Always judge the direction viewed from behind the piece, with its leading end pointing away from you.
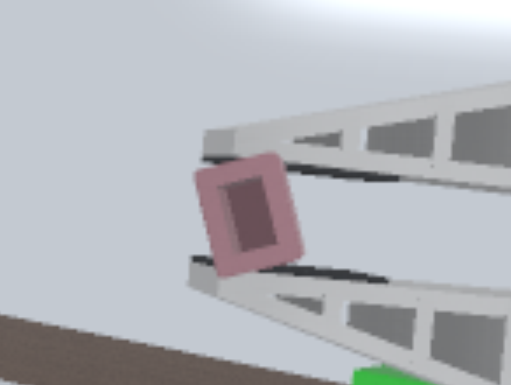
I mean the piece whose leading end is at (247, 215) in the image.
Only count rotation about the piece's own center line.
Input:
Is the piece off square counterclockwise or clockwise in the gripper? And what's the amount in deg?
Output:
clockwise, 20°

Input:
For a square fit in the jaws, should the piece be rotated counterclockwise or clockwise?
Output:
counterclockwise
